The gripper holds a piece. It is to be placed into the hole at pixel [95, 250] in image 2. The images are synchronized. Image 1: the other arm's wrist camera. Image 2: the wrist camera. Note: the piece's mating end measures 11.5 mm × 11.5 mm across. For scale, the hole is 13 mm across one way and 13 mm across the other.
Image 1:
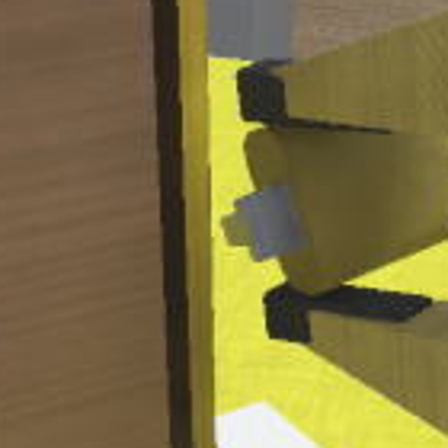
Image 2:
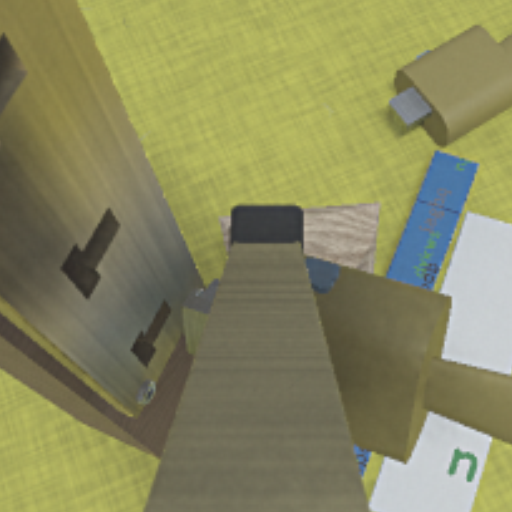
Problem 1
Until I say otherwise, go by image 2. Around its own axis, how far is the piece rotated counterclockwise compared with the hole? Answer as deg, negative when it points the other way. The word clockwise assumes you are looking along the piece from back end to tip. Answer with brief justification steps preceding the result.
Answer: Across its tip, its midline runs from (184, 328) to (214, 289)
Matched to the hole, that would run from (186, 336) to (212, 282)
So it's rolled about 25° clockwise
Answer: -25
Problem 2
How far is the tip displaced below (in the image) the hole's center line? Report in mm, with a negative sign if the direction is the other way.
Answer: +2.3
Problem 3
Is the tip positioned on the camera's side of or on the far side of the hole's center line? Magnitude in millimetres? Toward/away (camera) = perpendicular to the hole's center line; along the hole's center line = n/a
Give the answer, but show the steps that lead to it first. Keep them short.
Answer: Image 2: tip at (199, 308), hole at (95, 250)
Image 1: tip at (236, 231), hole at (167, 157)
Let g be the gap along the axis, d the offset away from image 2's camera, and s the offset downward in image 2
s ≈ 2.3 mm
In image 2 it looks 20.3 mm out along the axis: 0.89 g + 0.45 d = 20.3
In image 1 it looks 14.8 mm across the axis (down is positive): 0.75 d + 0.66 s = 14.8
Solving: g = 13.9 mm, d = 17.7 mm
Answer: Far side, 17.7 mm
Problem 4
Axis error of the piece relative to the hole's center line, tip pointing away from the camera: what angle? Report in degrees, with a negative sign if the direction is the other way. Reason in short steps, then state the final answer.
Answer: If it were straight, the piece would be seen about 72° from end-on
It's seen about 66° from end-on
Its back end leans 72 - 66 = 6° towards the camera, so its tip points away from the camera
Answer: +6
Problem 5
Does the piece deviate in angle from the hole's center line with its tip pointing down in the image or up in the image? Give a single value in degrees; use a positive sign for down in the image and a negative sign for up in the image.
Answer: +4
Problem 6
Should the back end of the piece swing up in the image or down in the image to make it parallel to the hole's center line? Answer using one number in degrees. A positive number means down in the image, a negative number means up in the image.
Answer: +4
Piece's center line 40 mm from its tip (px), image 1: (419, 161)
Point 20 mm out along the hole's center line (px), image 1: (273, 136)
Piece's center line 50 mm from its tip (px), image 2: (477, 399)
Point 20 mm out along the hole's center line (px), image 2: (207, 296)
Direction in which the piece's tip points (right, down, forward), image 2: [-0.91, -0.29, 0.30]
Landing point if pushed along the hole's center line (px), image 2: (131, 280)
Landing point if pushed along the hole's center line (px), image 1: (164, 248)
